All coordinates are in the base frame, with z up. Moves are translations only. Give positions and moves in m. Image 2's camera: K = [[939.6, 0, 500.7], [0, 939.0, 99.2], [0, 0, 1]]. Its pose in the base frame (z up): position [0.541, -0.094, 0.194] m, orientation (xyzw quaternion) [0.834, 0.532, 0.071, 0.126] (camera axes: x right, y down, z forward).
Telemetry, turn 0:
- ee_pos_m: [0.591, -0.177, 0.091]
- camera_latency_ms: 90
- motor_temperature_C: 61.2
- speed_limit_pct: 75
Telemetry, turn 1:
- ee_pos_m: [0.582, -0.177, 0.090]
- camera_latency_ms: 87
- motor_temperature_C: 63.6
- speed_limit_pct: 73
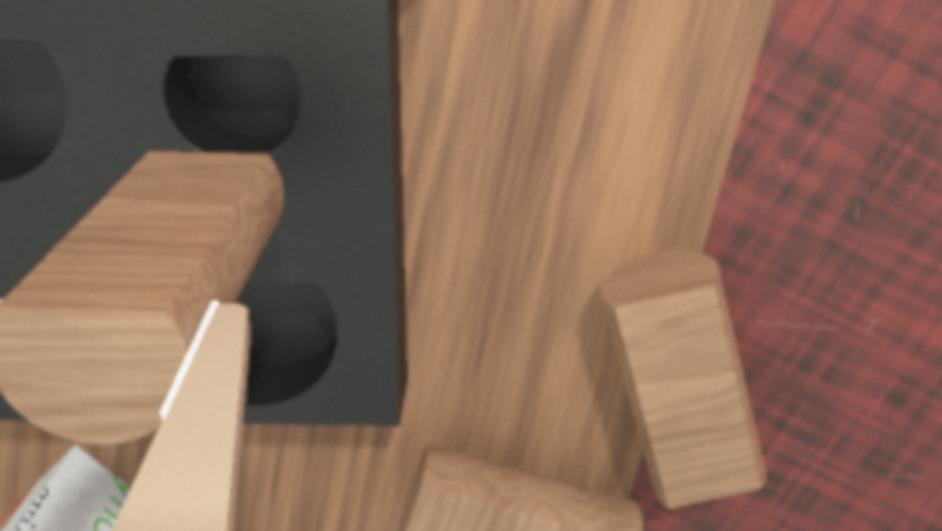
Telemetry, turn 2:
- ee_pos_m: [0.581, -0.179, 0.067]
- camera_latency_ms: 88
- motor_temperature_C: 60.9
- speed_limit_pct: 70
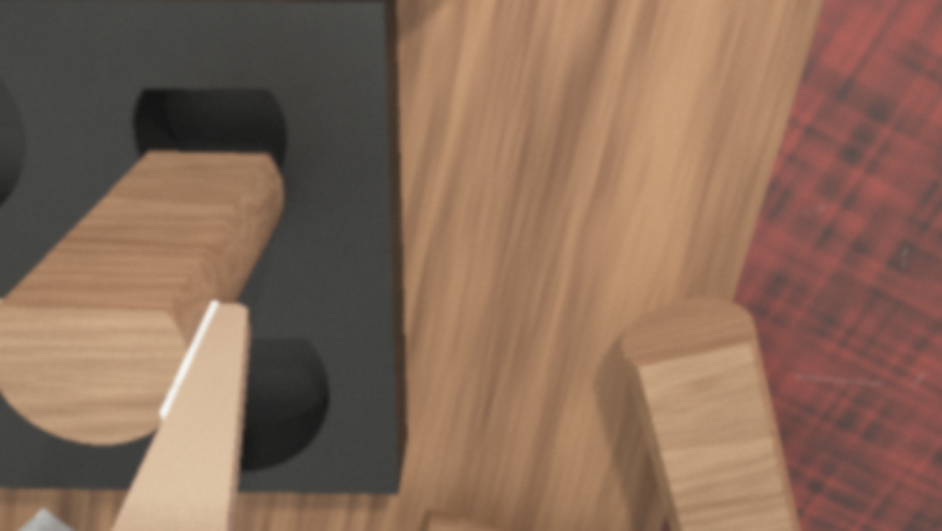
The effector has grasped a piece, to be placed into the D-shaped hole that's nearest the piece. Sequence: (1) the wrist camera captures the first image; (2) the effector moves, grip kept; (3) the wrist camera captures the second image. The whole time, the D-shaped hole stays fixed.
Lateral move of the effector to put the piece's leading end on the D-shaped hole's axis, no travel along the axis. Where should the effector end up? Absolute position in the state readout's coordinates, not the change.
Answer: [0.571, -0.174, 0.067]

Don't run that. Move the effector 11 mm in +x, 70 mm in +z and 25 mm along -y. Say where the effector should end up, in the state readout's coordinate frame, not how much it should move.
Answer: [0.592, -0.204, 0.137]

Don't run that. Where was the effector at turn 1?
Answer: [0.582, -0.177, 0.090]
